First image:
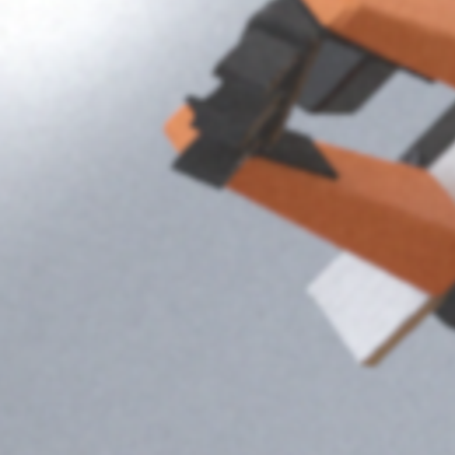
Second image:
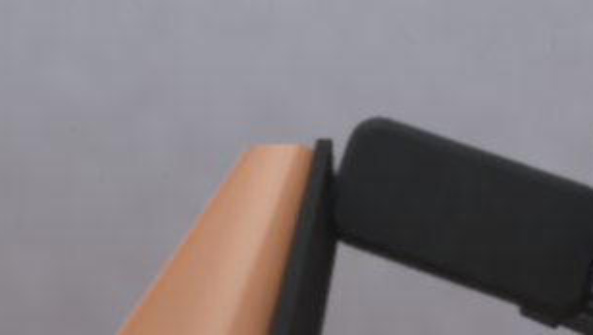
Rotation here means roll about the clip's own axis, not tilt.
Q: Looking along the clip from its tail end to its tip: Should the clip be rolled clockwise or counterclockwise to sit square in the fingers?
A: counterclockwise
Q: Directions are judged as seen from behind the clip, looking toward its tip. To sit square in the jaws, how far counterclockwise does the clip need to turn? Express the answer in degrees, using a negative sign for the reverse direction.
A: 19.2
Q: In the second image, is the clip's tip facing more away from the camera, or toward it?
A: away
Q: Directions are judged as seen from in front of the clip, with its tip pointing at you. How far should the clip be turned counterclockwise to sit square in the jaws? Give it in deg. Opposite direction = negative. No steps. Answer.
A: -19.2
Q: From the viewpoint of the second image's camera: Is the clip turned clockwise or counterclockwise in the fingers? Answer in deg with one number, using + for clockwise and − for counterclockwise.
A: 19.2
